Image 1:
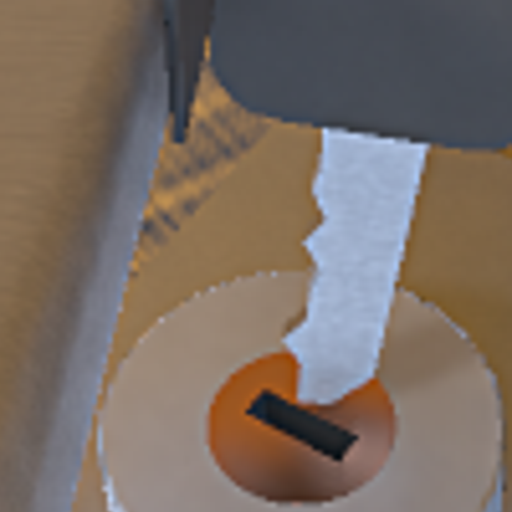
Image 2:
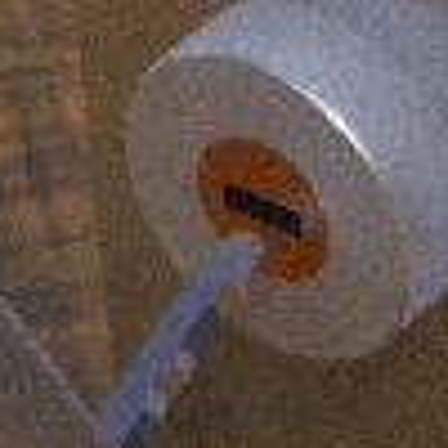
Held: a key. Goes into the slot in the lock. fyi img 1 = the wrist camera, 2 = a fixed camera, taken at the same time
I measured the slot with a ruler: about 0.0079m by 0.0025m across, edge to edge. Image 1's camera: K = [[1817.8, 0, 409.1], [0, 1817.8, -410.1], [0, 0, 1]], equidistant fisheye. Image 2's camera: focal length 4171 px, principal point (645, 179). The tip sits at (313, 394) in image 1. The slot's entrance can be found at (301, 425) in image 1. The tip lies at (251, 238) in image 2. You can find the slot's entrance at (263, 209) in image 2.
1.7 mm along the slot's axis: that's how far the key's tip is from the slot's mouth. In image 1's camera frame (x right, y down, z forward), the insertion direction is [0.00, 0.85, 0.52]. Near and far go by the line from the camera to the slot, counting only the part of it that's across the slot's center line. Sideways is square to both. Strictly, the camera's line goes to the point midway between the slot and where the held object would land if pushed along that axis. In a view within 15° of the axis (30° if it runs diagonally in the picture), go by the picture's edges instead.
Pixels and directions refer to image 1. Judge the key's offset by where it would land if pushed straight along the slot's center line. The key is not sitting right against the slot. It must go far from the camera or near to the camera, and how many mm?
Near to the camera, by 1.5 mm.

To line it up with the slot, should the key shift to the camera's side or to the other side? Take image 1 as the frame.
the camera's side

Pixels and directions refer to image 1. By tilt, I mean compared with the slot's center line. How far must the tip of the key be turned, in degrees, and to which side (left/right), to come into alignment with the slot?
13 degrees, right

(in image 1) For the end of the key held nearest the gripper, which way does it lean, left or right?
right

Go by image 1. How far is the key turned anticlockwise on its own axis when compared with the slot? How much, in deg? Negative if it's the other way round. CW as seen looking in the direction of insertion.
31

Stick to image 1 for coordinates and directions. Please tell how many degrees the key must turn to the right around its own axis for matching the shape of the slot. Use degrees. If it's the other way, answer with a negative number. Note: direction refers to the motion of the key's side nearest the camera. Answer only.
-31

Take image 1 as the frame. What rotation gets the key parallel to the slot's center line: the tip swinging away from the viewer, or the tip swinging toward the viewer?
Away

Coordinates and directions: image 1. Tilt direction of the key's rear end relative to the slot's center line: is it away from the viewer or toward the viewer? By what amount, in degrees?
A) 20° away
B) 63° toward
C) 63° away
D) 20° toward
A
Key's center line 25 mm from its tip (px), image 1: (380, 88)
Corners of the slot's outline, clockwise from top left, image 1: (264, 388), (358, 437), (339, 463), (244, 413)
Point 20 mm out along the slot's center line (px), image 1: (287, 257)
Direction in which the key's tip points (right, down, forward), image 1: [-0.19, 0.96, 0.18]
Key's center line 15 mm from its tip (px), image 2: (149, 390)
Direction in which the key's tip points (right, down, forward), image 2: [0.49, -0.78, 0.38]
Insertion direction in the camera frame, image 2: [0.55, -0.50, 0.67]
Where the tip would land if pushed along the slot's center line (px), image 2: (265, 227)
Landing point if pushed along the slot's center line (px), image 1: (314, 407)

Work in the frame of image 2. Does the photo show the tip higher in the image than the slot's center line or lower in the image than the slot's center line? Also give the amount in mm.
Lower, 1.2 mm

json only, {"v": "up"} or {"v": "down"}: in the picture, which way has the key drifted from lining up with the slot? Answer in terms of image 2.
{"v": "down"}
